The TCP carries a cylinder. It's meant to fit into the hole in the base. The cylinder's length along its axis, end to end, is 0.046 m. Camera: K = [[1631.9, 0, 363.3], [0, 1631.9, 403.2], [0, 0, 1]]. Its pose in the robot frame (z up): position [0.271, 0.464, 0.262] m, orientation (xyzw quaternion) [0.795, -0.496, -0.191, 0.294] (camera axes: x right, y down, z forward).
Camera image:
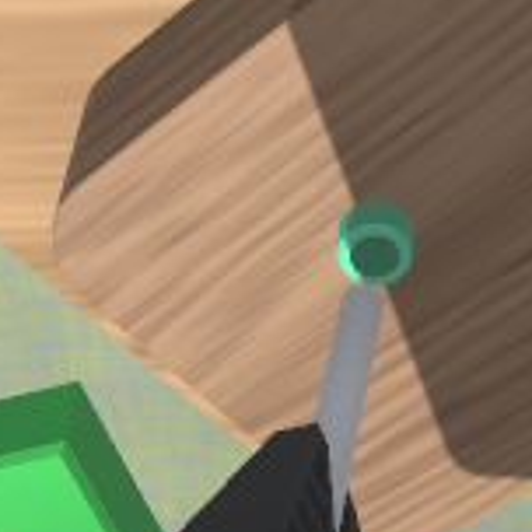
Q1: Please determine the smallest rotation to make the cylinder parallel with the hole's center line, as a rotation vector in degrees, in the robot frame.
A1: [8, -2, 0]

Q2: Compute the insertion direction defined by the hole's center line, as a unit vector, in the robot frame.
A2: [0.00, 0.00, -1.00]

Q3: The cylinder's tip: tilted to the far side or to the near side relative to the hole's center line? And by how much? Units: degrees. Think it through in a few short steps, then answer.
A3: If it were straight, the cylinder would be seen about 38° from end-on
It's seen about 33° from end-on
Its back end leans 38 - 33 = 5° to the near side, so its tip points to the far side
=> far side, 5°

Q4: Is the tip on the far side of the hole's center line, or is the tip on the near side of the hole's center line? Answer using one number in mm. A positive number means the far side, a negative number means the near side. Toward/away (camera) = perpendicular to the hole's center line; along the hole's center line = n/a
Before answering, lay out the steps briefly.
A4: Tip at (363, 302), hole at (375, 256)
Gap along the axis ≈ 6.2 mm
Pushed straight in, it lands at (363, 269)
Its miss has a component of 12.8 px to the far side
Scale that way ≈ 7.02 px/mm
Offset = 12.8 / 7.02 = 1.8 mm
=> 1.8

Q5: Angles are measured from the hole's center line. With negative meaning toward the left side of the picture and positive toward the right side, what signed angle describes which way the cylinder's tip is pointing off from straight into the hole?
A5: +6°

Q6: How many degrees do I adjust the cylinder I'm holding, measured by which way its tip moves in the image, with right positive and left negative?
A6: -6°

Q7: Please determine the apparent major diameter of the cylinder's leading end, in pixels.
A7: 42 px

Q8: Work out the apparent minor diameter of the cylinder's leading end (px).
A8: 35 px

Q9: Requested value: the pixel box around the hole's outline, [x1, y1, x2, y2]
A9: [349, 235, 400, 277]

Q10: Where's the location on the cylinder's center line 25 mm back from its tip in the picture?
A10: (333, 435)

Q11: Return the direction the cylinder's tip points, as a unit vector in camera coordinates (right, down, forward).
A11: [0.12, -0.59, 0.80]

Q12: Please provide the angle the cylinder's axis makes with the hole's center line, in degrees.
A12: 8°
